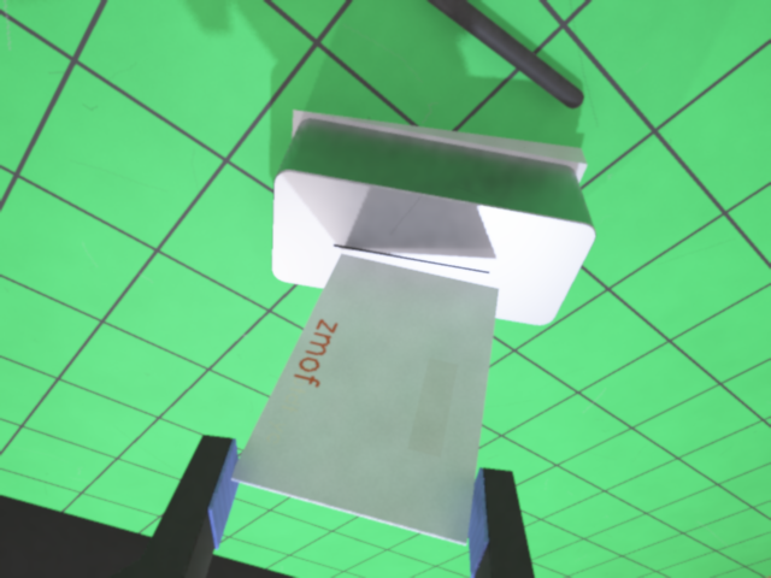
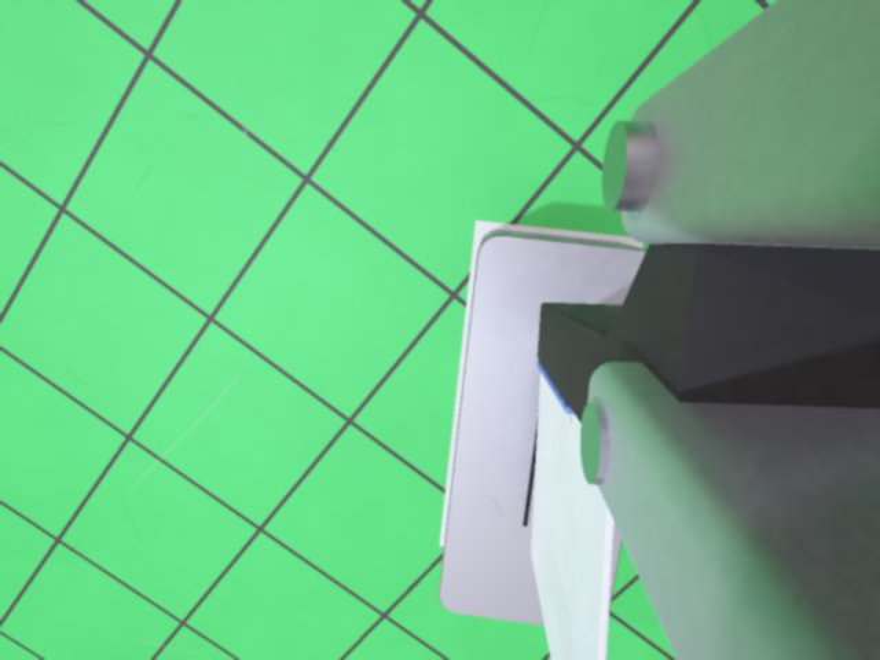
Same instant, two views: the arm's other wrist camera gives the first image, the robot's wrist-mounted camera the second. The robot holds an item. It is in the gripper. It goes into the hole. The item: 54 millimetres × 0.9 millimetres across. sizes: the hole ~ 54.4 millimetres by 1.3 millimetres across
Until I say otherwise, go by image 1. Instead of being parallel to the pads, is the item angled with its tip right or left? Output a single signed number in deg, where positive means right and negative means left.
9

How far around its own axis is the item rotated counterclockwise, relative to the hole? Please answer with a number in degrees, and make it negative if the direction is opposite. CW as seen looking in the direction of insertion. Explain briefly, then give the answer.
Across its tip, its midline runs from (345, 254) to (495, 287)
Matched to the hole, that would run from (345, 250) to (493, 291)
So it's rolled about 4° counterclockwise
Final answer: 4

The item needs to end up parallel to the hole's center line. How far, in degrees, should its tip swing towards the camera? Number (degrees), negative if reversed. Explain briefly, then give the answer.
Tip at (418, 270)
50 mm back along its center line: (383, 385)
If it were straight, that would be at (411, 390)
The difference has a component of 1.3 px closer to the camera
At about 2.36 px/mm, that's 1.3 / 2.36 = 0.6 mm
Its rear end leans asin(0.6 / 50) = 1° that way, so its tip points farther from the camera
Final answer: 1

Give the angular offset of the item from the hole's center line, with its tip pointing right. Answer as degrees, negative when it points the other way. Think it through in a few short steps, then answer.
Tip at (418, 270)
50 mm back along its center line: (383, 385)
If it were straight, that would be at (411, 390)
The difference has a component of 28.6 px left
At about 3.76 px/mm, that's 28.6 / 3.76 = 7.6 mm
Its rear end leans asin(7.6 / 50) = 9° that way, so its tip points right
Final answer: 9
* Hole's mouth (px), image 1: (411, 259)
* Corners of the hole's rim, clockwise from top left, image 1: (336, 244), (487, 270), (486, 273), (335, 247)
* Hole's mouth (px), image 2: (538, 429)
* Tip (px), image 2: (538, 446)
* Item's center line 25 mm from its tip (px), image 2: (548, 473)
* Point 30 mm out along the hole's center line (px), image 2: (549, 478)
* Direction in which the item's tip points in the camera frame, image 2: [0.07, -0.04, 1.00]
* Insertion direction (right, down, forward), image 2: [0.08, -0.19, 0.98]
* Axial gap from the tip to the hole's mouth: 5.5 mm
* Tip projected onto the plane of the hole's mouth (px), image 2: (536, 438)
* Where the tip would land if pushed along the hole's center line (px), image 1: (419, 260)
